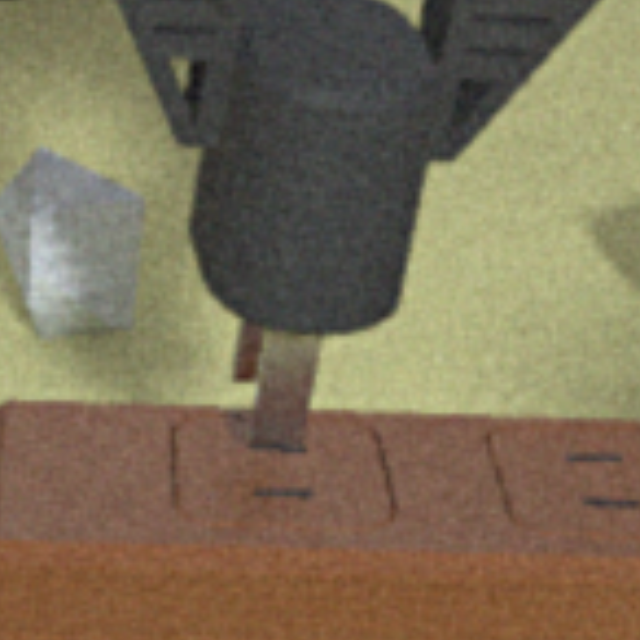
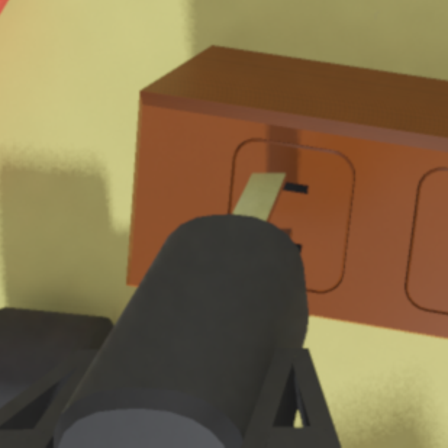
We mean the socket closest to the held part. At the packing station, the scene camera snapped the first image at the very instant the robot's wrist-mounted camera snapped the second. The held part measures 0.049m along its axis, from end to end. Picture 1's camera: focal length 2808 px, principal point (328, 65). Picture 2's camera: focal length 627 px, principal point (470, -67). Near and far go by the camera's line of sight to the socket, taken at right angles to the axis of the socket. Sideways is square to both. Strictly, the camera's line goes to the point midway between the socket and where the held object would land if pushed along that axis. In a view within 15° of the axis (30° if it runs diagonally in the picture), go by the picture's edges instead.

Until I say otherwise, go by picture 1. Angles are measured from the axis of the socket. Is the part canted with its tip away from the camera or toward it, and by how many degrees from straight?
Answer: Tip away from the camera, 9°

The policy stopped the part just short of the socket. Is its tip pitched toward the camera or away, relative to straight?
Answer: Its tip is pitched away from the camera.

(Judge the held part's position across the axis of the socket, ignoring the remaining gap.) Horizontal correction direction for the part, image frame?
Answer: right

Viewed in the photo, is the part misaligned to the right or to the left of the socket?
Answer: Left

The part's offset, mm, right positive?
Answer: -2 mm

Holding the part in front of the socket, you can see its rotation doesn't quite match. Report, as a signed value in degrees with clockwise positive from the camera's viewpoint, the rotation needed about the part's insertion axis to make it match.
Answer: +8 degrees

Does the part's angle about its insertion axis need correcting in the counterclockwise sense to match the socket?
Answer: No.

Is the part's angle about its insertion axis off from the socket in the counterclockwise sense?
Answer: Yes.

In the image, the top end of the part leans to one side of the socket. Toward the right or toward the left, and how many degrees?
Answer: Toward the right, 6°

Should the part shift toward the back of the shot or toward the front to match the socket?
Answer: Toward the front
